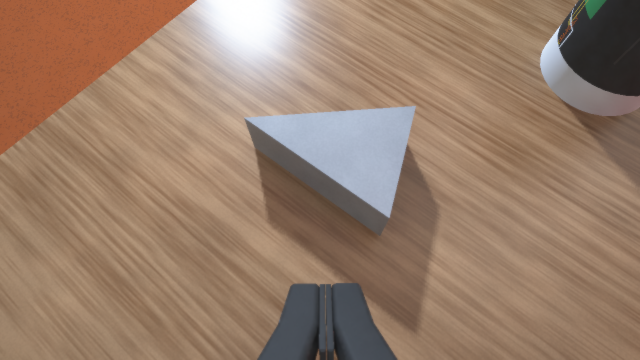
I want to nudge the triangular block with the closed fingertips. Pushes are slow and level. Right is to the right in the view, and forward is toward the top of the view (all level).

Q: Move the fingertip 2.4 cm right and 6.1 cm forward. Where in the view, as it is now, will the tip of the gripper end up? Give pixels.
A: [386, 138]

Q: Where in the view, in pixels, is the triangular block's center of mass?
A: [346, 158]

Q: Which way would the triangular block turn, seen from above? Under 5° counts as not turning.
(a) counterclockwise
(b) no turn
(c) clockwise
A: a

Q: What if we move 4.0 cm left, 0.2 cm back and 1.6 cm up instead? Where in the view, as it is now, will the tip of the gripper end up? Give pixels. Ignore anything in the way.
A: [190, 299]

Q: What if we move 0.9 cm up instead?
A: [325, 293]
